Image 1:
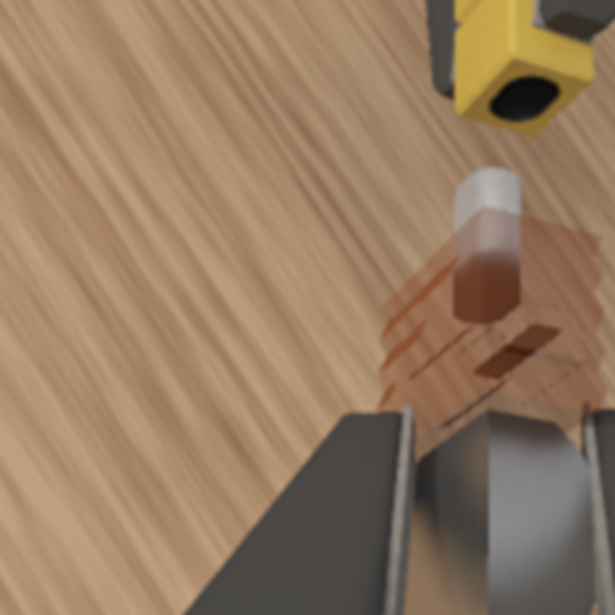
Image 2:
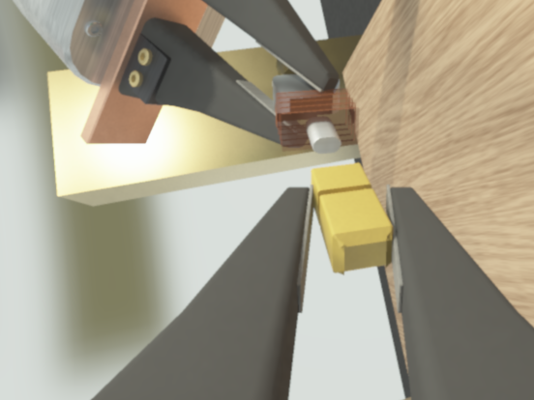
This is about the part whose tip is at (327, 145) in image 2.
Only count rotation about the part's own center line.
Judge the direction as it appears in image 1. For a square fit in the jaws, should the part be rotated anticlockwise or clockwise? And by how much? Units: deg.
28 deg anticlockwise

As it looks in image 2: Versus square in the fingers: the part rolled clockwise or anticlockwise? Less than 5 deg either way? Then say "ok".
Anticlockwise

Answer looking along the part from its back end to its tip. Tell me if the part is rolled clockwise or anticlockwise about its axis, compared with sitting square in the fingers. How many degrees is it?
28 deg clockwise
